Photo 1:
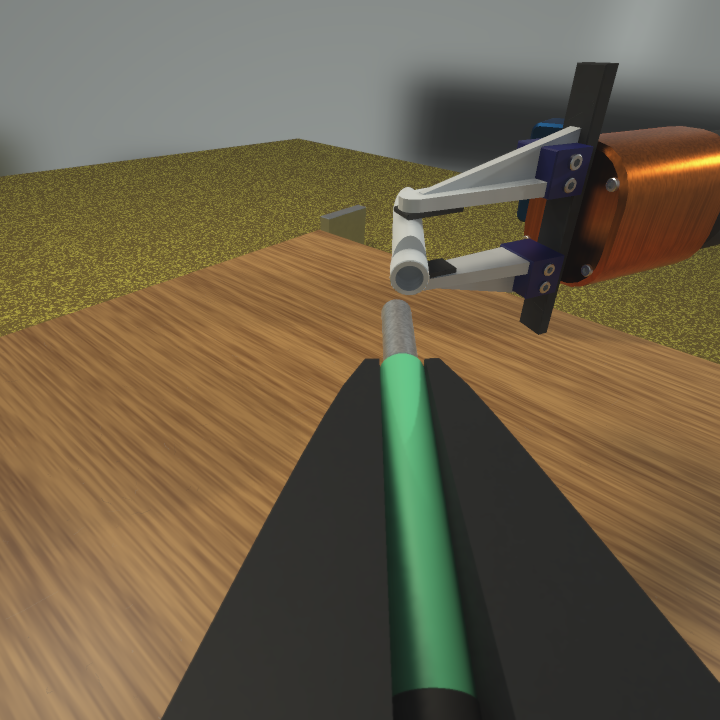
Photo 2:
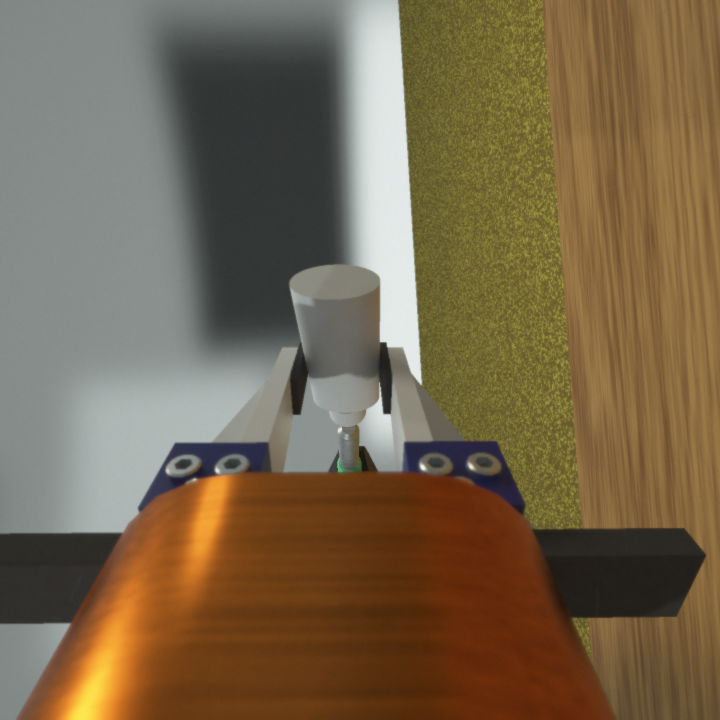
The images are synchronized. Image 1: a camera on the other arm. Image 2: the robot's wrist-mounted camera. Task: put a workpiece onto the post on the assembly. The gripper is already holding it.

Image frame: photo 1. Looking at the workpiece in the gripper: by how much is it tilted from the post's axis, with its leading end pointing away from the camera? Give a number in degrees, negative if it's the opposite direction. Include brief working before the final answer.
Leading end at (409, 278)
50 mm back along its center line: (407, 222)
If it were straight, that would be at (401, 226)
The difference has a component of 3.4 px nearer to the camera
At about 2.38 px/mm, that's 3.4 / 2.38 = 1.4 mm
Its tail end leans asin(1.4 / 50) = 2° that way, so its leading end points further from the camera
So: +2
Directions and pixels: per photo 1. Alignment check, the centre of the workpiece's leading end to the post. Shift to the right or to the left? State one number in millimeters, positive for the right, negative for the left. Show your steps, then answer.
Leading end at (409, 278), post at (395, 309)
Gap along the axis ≈ 20.5 mm
Pushed straight on, it lands at (414, 309)
Its miss has a component of 18.3 px to the right
Scale that way ≈ 3.51 px/mm
Offset = 18.3 / 3.51 = 5.2 mm
So: -5.2
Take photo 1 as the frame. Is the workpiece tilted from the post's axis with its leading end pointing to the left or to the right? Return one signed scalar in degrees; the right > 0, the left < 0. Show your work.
Leading end at (409, 278)
50 mm back along its center line: (407, 222)
If it were straight, that would be at (401, 226)
The difference has a component of 6.6 px to the right
At about 2.44 px/mm, that's 6.6 / 2.44 = 2.7 mm
Its tail end leans asin(2.7 / 50) = 3° that way, so its leading end points to the left
So: -3
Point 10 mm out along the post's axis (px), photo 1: (394, 293)
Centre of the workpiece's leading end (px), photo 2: (347, 410)
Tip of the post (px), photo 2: (348, 428)
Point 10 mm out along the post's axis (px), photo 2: (348, 414)
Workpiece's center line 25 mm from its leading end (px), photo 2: (343, 368)
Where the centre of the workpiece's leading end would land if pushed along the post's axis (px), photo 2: (348, 440)
